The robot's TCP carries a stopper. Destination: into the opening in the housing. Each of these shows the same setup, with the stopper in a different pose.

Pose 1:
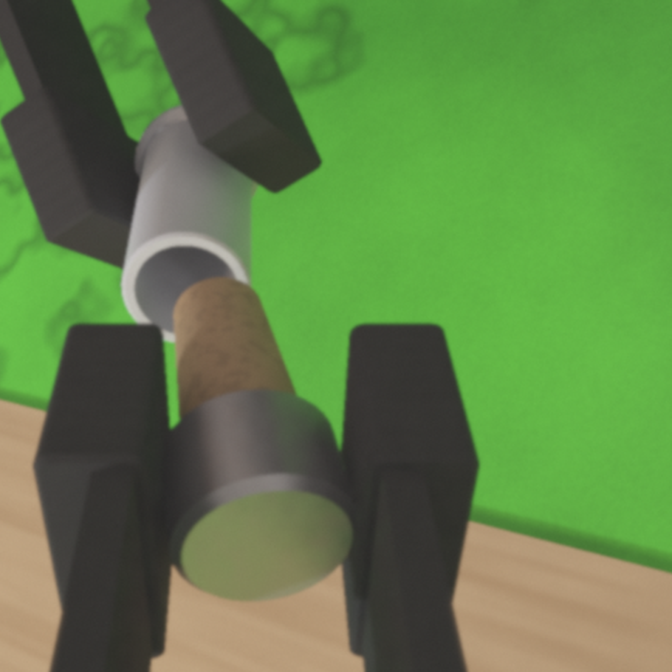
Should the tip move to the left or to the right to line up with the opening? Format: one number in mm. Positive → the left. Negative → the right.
+4.0
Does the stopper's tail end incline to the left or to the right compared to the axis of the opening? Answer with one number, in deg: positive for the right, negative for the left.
+9
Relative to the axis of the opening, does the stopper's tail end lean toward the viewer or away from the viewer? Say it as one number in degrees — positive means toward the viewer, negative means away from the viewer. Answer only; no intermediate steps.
-4
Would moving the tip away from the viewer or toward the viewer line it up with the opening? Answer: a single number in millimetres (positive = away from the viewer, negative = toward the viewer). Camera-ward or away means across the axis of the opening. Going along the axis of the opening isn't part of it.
+4.1

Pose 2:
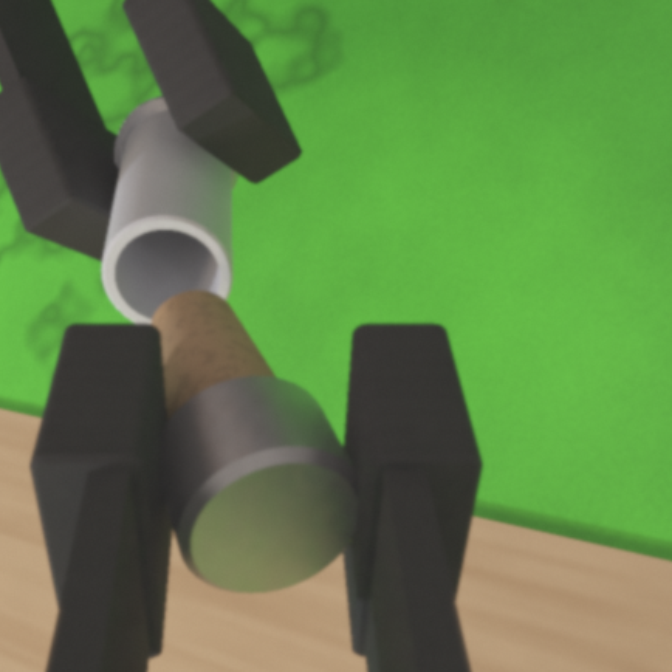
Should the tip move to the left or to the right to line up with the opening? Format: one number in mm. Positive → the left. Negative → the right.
+3.5
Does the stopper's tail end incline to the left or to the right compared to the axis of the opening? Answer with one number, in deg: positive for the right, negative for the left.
+14
